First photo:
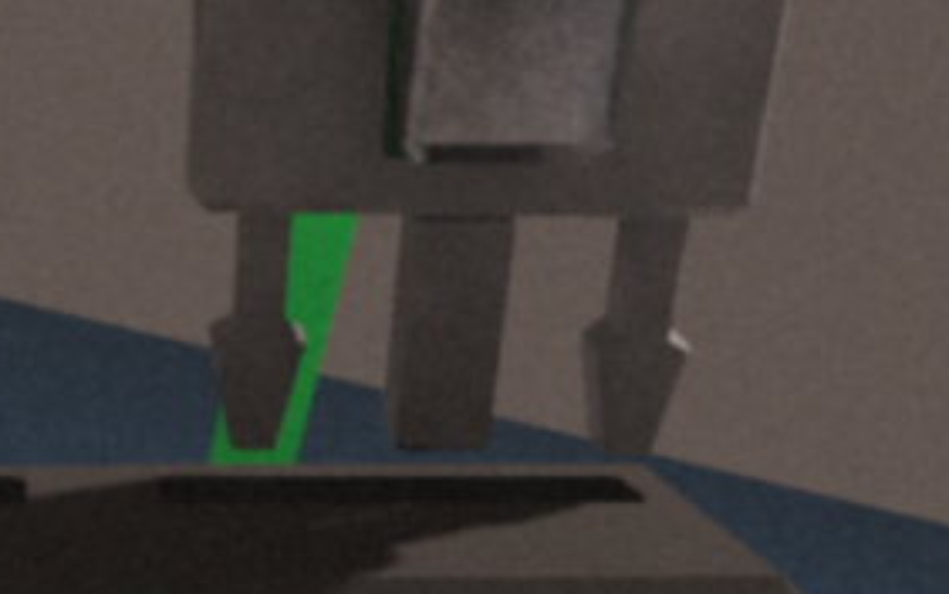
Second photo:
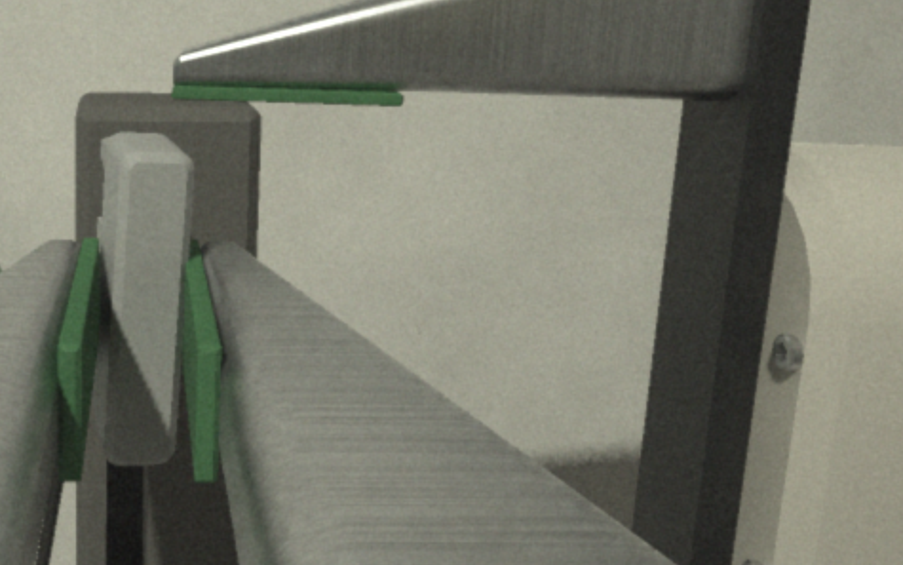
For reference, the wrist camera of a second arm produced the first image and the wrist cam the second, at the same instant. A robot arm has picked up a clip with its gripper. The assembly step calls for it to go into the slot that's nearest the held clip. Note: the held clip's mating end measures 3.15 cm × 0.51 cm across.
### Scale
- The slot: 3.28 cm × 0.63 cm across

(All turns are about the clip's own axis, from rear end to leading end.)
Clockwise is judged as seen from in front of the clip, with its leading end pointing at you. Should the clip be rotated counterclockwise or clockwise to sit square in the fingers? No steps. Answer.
Clockwise

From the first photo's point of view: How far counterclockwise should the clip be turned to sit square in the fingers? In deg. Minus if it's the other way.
+3

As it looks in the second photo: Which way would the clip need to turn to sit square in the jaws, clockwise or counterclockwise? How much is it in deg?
Counterclockwise, 3 degrees
